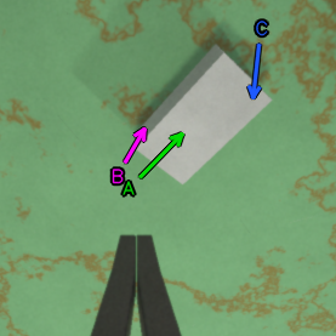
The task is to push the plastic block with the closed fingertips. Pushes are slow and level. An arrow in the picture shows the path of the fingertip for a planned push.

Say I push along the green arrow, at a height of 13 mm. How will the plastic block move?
It slides along with almost no turn.
